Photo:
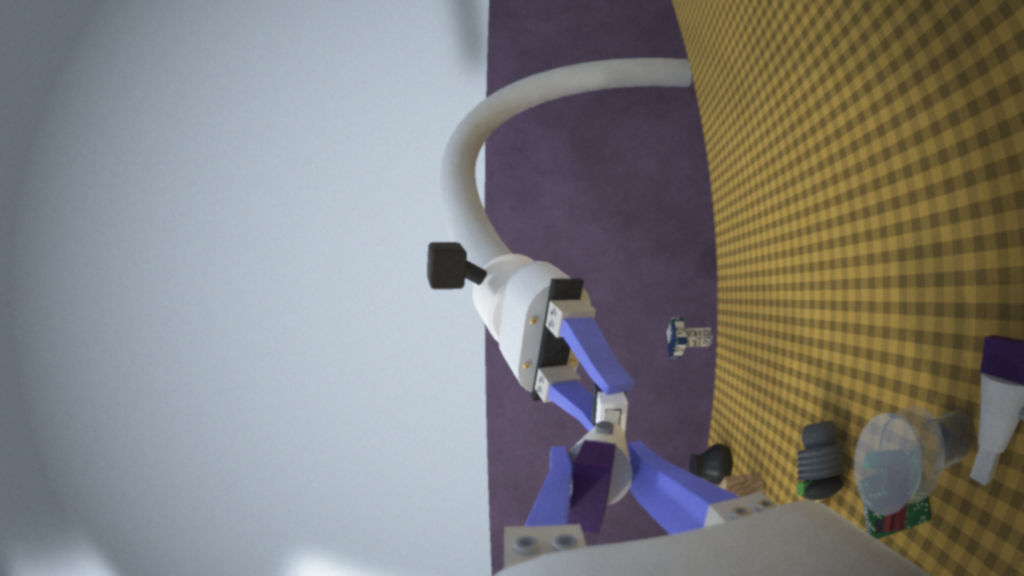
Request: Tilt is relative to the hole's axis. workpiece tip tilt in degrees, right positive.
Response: 13
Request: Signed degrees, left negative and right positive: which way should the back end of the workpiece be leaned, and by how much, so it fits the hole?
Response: +13°
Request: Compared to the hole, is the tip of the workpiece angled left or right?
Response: Right.
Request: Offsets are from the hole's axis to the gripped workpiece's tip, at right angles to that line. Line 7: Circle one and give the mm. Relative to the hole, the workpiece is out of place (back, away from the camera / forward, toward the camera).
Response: Forward, toward the camera, 2.3 mm
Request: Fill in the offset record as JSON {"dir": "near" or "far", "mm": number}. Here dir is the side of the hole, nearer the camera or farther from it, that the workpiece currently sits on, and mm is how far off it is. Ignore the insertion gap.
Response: {"dir": "near", "mm": 2.3}
